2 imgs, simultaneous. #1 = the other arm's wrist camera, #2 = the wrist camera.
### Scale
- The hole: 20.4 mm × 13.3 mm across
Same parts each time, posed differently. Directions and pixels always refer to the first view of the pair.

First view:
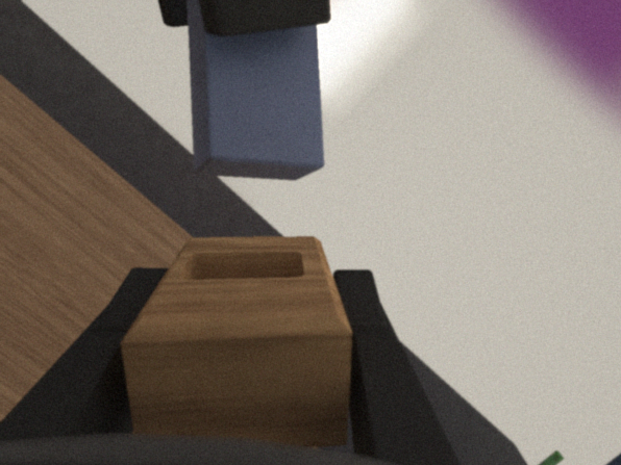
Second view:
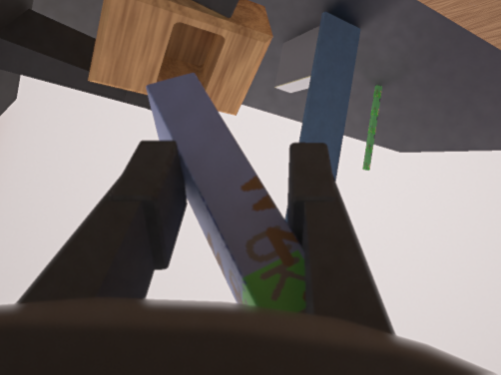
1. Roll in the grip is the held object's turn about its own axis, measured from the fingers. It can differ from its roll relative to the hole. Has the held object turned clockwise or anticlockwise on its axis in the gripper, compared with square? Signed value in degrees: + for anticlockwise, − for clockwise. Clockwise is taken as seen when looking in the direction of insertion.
-3
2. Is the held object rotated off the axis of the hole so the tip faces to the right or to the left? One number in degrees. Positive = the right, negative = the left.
1
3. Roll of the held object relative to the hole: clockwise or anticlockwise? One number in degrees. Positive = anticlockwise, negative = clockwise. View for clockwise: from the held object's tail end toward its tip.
23
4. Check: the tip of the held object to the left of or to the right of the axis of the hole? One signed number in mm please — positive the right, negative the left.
2.9
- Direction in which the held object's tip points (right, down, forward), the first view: [0.05, 1.00, -0.04]

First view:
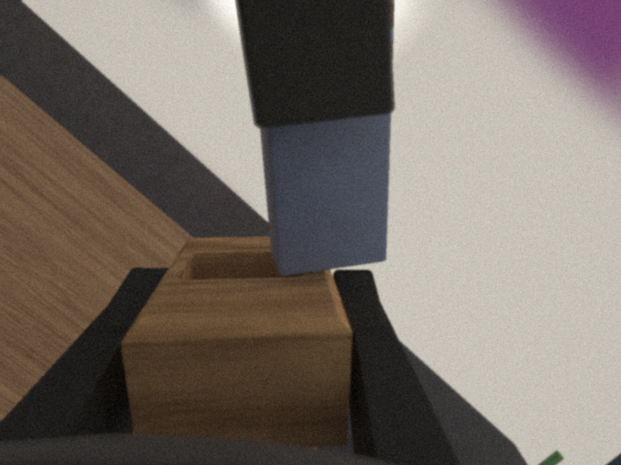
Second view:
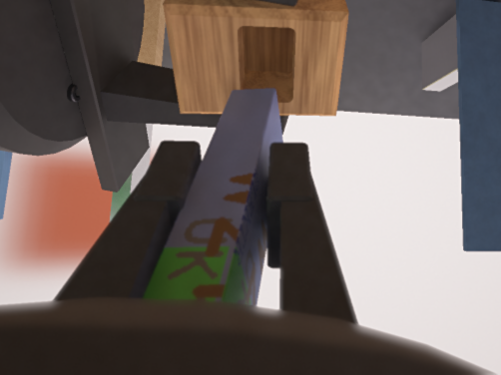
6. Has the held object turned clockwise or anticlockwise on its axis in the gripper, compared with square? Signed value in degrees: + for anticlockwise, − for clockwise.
8
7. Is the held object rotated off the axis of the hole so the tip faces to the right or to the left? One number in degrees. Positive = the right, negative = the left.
3
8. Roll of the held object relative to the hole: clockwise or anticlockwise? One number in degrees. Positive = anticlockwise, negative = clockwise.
8
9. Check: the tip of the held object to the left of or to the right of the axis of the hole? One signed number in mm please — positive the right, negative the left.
14.3
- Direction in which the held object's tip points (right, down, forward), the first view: [0.02, 0.91, 0.42]

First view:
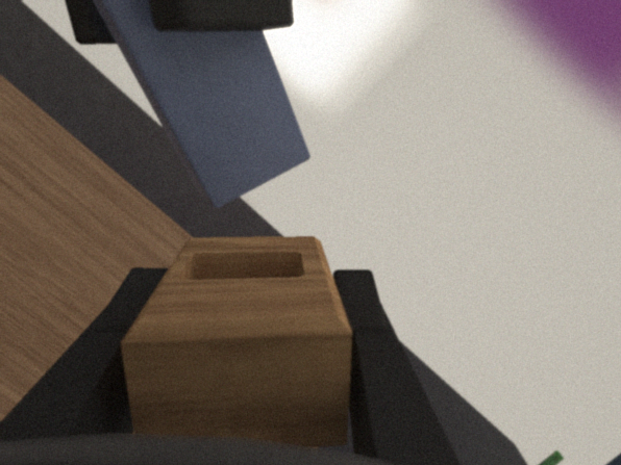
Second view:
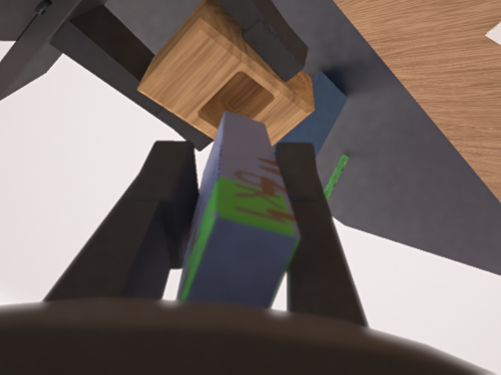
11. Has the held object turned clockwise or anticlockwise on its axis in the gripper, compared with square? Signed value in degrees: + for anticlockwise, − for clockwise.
-20
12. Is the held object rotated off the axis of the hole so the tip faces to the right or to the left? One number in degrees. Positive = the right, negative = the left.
22
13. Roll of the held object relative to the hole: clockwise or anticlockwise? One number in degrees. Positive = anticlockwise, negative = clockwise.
21
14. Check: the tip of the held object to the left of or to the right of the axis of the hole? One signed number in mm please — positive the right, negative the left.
2.2
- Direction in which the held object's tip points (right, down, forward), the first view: [0.32, 0.80, 0.51]
